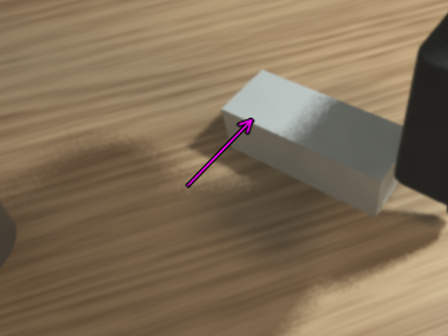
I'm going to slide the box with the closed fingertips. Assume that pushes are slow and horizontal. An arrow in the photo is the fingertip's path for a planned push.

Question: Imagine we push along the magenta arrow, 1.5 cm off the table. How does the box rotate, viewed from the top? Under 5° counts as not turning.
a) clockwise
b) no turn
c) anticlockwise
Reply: a
